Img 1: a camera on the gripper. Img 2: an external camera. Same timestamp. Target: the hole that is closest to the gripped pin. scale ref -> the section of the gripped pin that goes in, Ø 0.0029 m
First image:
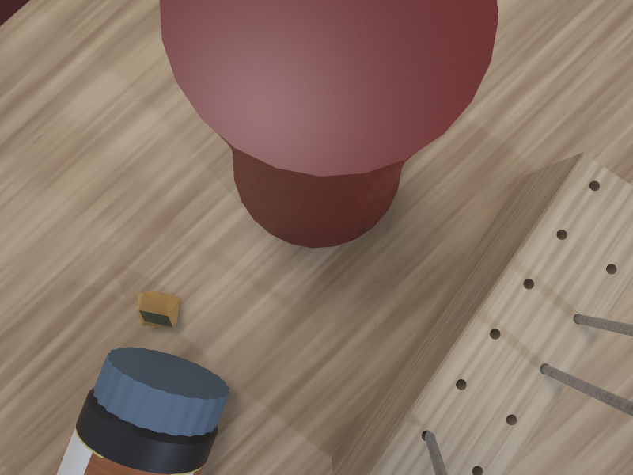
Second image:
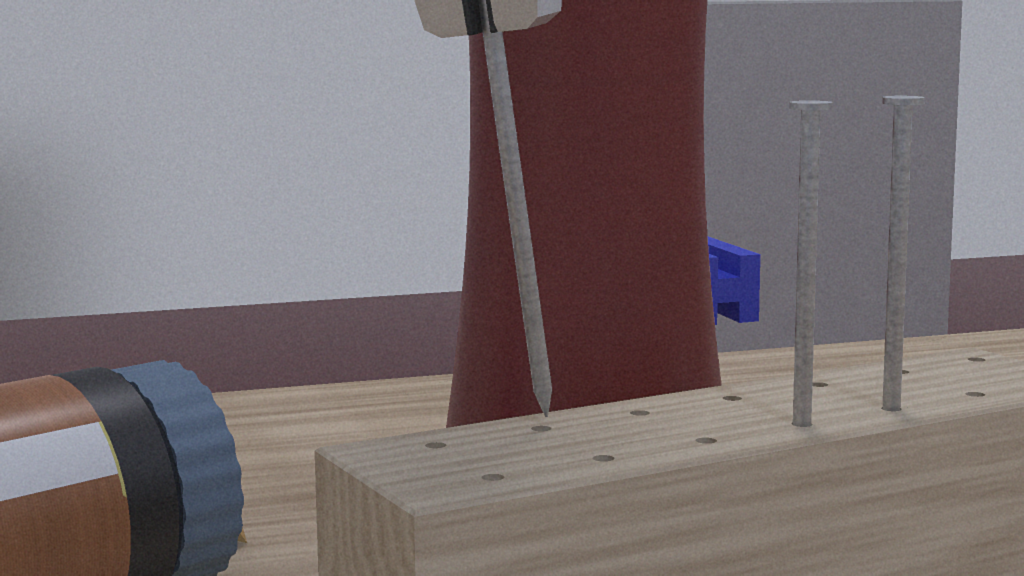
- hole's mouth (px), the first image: [426, 435]
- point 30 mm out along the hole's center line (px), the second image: [540, 238]
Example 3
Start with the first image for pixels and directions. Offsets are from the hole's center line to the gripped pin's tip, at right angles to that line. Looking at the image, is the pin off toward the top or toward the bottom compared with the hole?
It's off toward the top of the image.
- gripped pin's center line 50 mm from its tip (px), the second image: [501, 99]
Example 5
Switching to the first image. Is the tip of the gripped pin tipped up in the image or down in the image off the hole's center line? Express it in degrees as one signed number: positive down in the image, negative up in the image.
-5
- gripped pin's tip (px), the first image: [427, 430]
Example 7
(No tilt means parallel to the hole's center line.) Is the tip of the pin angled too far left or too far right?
Too far right
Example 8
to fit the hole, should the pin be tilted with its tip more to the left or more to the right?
left
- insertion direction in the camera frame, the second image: [0.01, 0.98, 0.19]
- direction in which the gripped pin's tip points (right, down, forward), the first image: [0.08, -0.04, 1.00]
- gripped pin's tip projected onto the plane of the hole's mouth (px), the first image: [426, 429]
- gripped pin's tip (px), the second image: [546, 416]
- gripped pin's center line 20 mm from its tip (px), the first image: [438, 464]
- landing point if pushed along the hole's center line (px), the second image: [546, 425]
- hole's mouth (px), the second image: [541, 428]
